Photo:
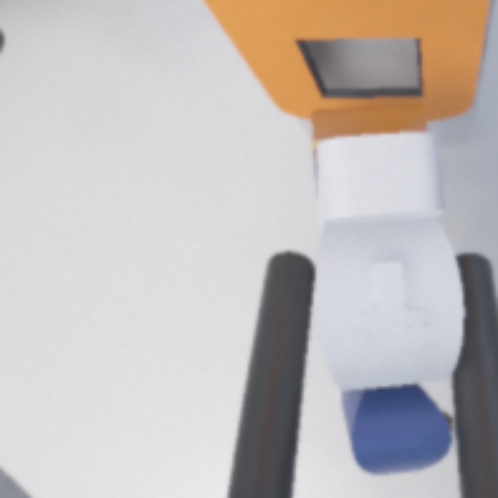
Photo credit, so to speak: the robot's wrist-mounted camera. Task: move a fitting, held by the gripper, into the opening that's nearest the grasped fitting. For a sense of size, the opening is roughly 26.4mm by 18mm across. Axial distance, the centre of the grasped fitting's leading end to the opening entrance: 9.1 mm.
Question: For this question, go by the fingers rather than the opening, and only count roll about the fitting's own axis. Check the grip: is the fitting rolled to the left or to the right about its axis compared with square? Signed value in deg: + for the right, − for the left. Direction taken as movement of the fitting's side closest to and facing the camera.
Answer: 5

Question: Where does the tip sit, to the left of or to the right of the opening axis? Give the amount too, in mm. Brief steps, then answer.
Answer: Tip at [362, 124], opening at [365, 71]
Gap along the axis ≈ 9.1 mm
Pushed straight in, it lands at [363, 75]
Its miss has a component of 1.8 px to the left
Scale that way ≈ 5.74 px/mm
Offset = 1.8 / 5.74 = 0.3 mm
Answer: Left, 0.3 mm

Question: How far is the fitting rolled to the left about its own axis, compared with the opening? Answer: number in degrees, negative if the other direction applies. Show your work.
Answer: Across its tip, its midline runs from [313, 127] to [410, 121]
Matched to the opening, that would run from [314, 129] to [411, 119]
So it's rolled about 10° to the right
Answer: -10

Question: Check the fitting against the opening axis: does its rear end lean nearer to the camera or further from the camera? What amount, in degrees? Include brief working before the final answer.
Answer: If it were straight, the fitting would be seen about 73° from end-on
It's seen about 77° from end-on
Its rear end leans 77 - 73 = 4° further from the camera, so its tip points nearer to the camera
Answer: Further, 4 degrees

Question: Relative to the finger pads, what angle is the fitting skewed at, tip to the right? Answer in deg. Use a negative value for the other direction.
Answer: -6

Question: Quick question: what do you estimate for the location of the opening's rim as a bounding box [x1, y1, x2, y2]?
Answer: [300, 39, 419, 97]

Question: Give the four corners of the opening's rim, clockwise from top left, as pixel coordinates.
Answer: [300, 41], [415, 39], [419, 96], [325, 97]

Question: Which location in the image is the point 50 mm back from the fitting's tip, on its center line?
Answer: [387, 416]

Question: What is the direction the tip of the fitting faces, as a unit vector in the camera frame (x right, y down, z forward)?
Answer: [-0.09, -0.99, 0.12]

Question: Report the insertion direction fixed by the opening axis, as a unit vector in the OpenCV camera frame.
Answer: [0.02, -0.98, 0.20]

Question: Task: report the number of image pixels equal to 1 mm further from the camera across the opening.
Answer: 2.1

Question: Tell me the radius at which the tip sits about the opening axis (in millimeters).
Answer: 1.9 mm
